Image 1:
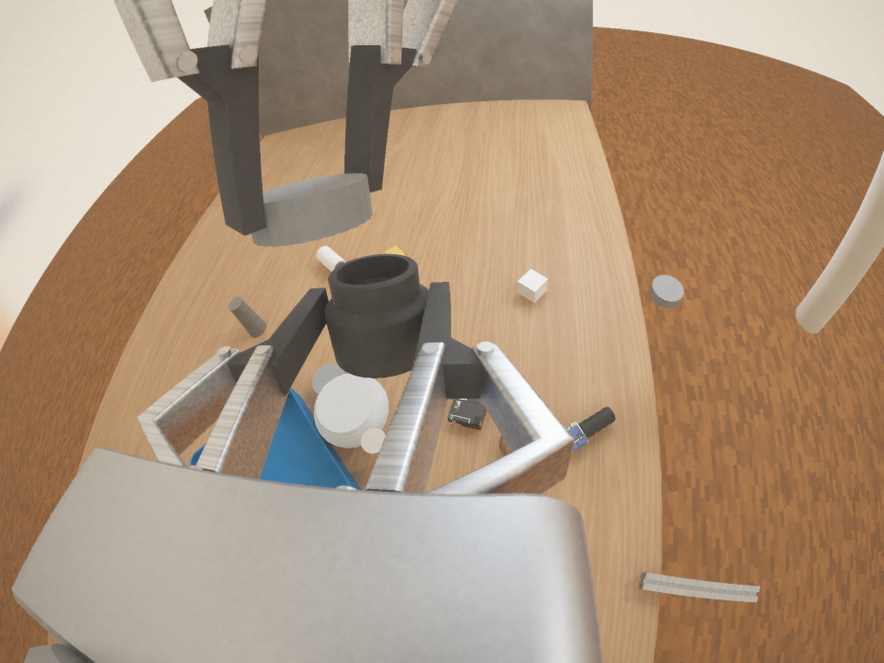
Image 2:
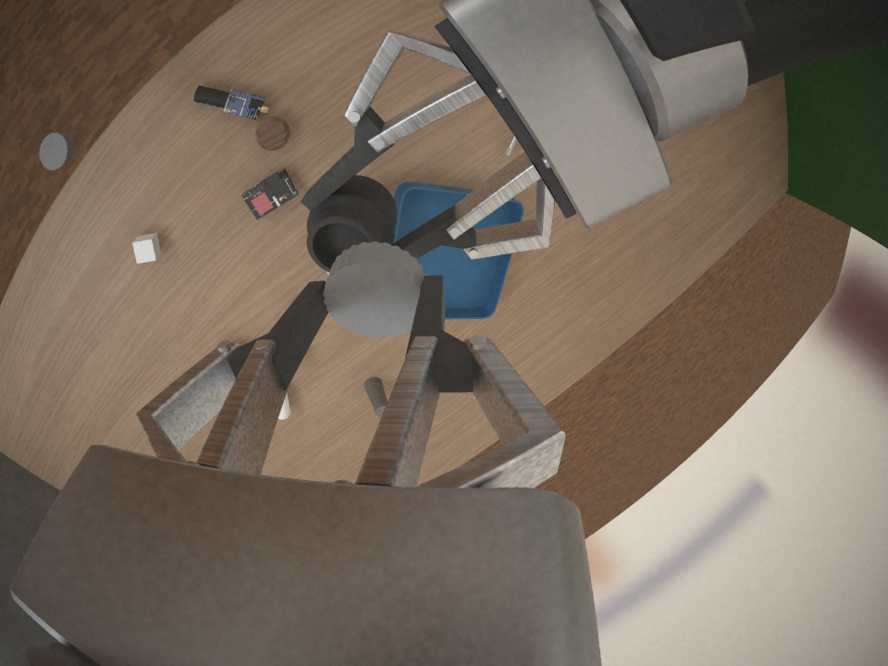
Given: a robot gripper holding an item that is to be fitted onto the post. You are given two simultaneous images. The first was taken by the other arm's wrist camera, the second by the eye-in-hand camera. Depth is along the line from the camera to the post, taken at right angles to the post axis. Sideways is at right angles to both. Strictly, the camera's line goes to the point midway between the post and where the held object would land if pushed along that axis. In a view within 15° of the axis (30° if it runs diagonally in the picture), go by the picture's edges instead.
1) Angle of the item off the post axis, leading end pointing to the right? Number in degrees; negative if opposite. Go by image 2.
-1
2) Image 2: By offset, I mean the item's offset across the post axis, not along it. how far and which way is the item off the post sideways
20.0 mm right
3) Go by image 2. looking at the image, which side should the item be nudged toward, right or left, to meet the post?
left
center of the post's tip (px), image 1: [372, 269]
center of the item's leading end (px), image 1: [312, 225]
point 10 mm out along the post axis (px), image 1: [368, 244]
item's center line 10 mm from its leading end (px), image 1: [306, 195]
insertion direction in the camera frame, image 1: [0.06, 0.85, 0.52]
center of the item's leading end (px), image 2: [378, 281]
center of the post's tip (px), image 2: [341, 248]
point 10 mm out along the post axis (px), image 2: [335, 261]
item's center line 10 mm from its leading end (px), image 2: [374, 298]
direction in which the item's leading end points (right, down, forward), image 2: [0.02, -0.74, 0.67]
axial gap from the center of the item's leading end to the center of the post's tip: 23.8 mm
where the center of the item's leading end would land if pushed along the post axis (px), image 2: [387, 248]
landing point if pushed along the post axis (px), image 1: [325, 290]
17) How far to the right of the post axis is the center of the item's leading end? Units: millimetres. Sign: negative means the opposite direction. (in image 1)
-18.1
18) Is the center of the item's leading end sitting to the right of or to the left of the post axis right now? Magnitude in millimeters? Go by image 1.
18.1 mm left
